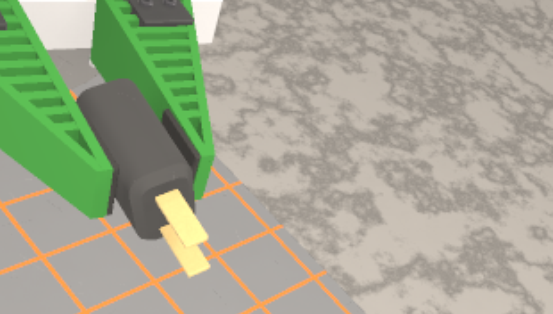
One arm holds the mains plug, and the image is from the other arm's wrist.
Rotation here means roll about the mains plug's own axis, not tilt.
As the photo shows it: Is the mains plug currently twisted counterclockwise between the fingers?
yes

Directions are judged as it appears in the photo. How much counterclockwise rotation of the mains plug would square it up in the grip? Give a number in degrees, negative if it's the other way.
-16
